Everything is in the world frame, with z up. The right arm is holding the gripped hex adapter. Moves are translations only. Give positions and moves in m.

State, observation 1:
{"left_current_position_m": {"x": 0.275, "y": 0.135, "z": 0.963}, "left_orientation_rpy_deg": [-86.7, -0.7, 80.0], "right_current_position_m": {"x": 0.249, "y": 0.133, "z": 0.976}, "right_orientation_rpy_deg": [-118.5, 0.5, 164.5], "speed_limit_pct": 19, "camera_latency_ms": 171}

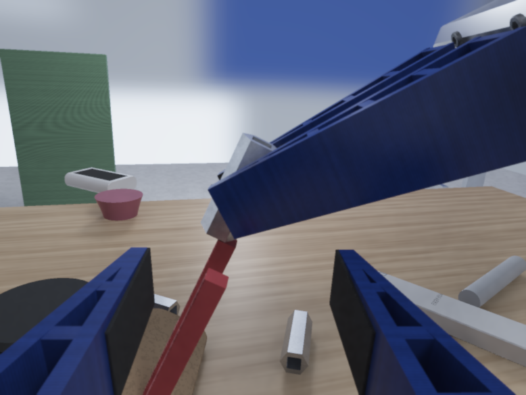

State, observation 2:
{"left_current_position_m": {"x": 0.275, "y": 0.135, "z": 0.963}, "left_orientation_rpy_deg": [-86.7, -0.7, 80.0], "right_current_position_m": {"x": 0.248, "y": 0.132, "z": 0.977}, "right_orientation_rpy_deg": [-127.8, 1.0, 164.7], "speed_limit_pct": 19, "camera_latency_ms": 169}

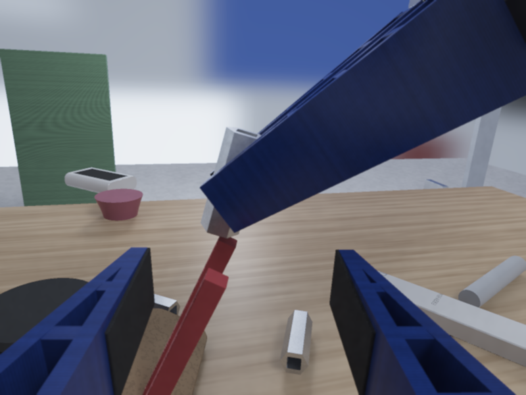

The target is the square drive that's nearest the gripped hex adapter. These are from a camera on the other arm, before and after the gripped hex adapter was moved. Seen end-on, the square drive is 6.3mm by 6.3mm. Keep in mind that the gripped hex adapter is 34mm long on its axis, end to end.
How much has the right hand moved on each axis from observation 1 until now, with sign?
{"x": -0.001, "y": -0.001, "z": 0.001}
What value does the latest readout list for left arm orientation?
[-86.7, -0.7, 80.0]
